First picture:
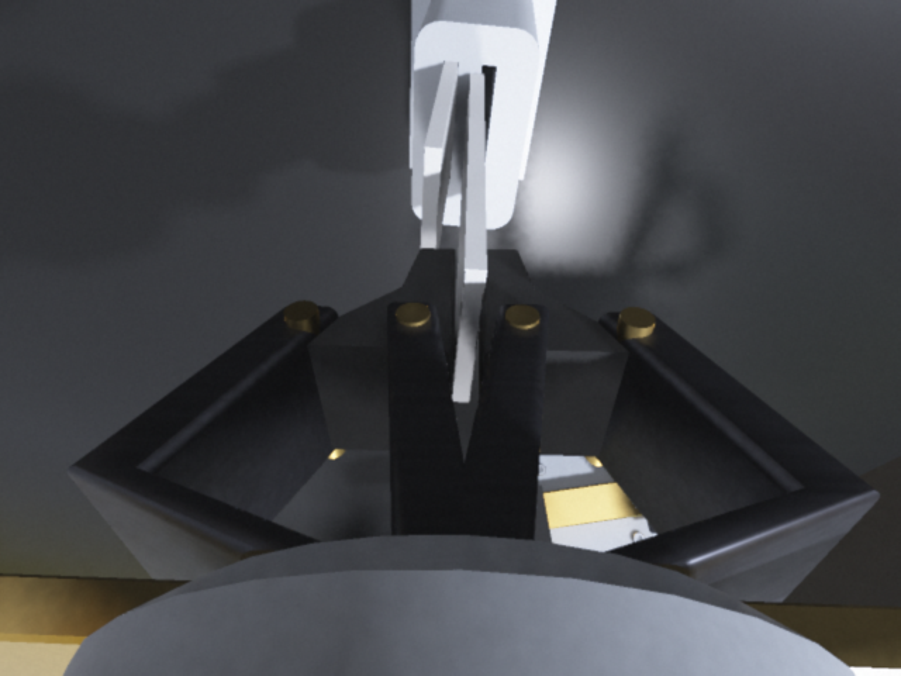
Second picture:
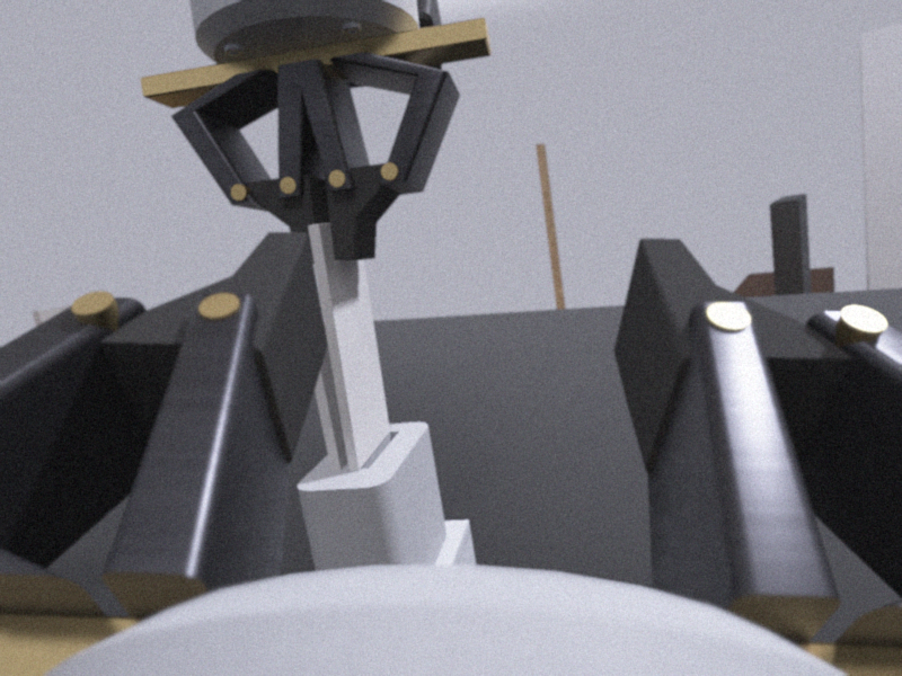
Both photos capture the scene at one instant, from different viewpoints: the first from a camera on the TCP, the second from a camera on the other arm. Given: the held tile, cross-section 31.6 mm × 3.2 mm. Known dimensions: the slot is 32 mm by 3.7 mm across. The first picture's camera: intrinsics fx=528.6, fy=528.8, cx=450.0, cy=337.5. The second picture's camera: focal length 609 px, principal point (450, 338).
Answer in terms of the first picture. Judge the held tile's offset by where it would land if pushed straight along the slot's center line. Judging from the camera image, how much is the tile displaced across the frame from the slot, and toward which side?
3 mm toward the left
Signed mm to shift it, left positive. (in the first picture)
-3 mm
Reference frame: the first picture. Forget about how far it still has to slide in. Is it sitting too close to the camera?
No
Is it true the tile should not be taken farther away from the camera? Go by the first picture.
Yes
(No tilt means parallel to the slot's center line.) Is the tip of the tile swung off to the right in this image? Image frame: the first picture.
No.
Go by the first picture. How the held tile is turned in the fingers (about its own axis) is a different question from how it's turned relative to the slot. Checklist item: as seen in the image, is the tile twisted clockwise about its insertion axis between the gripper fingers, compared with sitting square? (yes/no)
Yes
